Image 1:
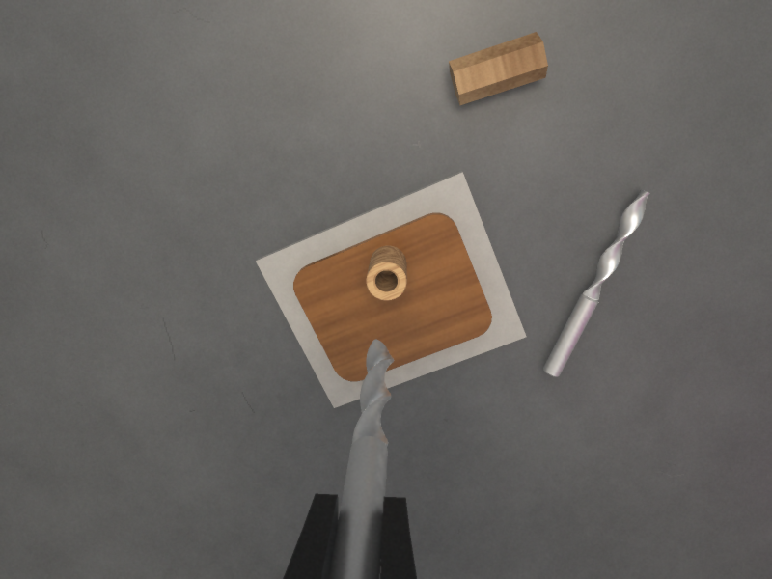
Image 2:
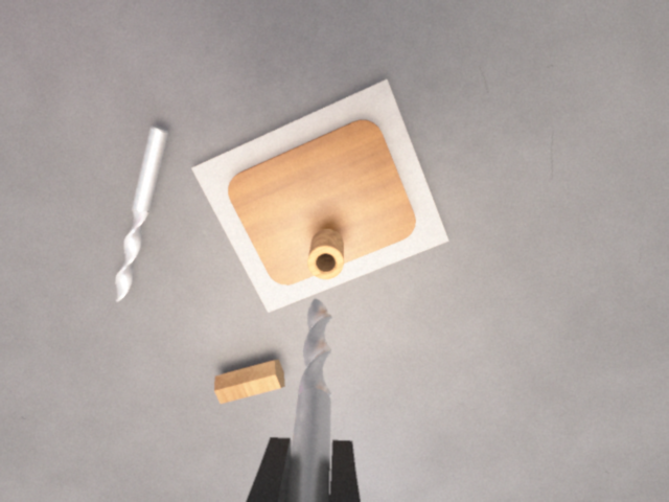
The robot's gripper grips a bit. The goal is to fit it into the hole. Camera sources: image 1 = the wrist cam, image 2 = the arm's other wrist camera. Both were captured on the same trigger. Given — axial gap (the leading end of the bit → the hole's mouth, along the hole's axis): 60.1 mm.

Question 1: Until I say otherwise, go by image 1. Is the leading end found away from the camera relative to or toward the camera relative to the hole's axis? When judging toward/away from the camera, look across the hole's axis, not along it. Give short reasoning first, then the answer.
Image 1: leading end at (381, 350), hole at (386, 281)
Image 2: leading end at (320, 308), hole at (325, 263)
Let g be the gap along the axis, d the offset away from image 1's camera, and s the offset to the right in image 1
s ≈ 0.5 mm
In image 1 it looks 23.7 mm out along the axis: 0.32 g + 0.95 d = 23.7
In image 2 it looks 17.3 mm out along the axis: 0.36 g - 0.93 d = 17.3
Solving: g = 60.2 mm, d = 4.7 mm
=> away
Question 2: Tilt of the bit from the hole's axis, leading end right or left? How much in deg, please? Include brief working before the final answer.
Leading end at (381, 350)
50 mm back along its center line: (371, 433)
If it were straight, that would be at (373, 433)
The difference has a component of 2.3 px left
At about 3.83 px/mm, that's 2.3 / 3.83 = 0.6 mm
Its rear end leans asin(0.6 / 50) = 1° that way, so its leading end points right
=> 1° right
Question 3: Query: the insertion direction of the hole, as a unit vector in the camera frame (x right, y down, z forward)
[0.03, -0.33, 0.94]
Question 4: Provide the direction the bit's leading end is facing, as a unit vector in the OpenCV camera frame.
[0.04, -0.33, 0.94]
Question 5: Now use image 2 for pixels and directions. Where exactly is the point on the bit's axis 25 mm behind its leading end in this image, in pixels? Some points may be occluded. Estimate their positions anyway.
(318, 341)
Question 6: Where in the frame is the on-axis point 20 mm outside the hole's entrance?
(324, 278)
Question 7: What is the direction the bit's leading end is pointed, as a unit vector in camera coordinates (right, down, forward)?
[0.00, -0.33, 0.94]
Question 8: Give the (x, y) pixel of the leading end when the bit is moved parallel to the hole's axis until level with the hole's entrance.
(325, 254)
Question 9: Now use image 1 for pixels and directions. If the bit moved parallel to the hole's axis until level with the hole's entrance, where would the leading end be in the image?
(386, 291)
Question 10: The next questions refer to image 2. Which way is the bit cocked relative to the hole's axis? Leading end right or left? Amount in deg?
1° left
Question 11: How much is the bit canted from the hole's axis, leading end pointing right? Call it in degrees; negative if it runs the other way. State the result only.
-1
